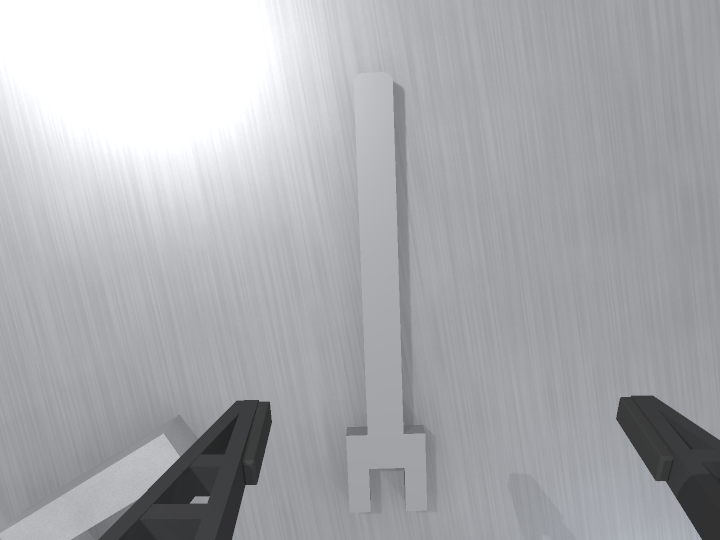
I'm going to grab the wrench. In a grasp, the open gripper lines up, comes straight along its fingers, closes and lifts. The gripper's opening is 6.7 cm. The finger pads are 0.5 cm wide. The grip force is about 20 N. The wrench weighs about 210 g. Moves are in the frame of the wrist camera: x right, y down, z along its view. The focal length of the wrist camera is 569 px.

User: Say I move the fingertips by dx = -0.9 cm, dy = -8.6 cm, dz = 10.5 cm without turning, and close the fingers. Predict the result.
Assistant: The fingers miss it, and close on air.

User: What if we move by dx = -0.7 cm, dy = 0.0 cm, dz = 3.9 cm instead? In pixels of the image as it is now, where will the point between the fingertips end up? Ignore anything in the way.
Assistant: [394, 372]

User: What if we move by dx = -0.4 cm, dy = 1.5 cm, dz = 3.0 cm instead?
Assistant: [408, 438]

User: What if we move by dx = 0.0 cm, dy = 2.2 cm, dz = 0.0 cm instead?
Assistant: [443, 520]

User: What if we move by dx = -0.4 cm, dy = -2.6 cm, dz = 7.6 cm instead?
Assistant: [397, 272]

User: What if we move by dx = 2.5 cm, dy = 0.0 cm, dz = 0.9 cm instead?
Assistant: [555, 399]

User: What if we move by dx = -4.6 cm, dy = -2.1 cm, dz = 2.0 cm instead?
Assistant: [228, 297]

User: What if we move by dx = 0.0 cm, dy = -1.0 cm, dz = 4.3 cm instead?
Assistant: [419, 333]

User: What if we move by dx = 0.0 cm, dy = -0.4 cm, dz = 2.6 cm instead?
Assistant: [426, 365]
